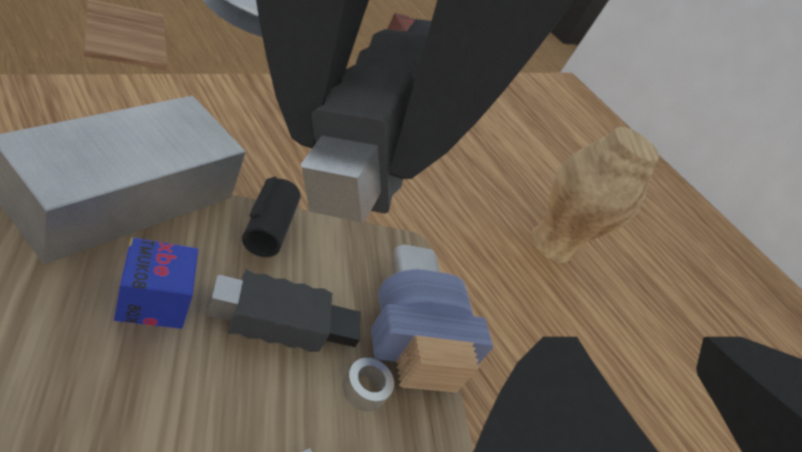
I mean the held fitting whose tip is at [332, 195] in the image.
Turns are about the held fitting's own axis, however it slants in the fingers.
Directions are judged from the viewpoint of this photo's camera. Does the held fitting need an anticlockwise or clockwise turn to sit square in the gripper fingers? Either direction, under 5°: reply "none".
clockwise

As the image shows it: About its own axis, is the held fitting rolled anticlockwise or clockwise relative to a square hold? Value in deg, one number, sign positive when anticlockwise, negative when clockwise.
11.5

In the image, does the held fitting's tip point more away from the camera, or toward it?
toward

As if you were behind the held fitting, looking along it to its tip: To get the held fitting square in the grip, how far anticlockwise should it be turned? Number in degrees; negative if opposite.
11.5

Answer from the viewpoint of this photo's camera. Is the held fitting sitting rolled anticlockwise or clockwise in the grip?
anticlockwise
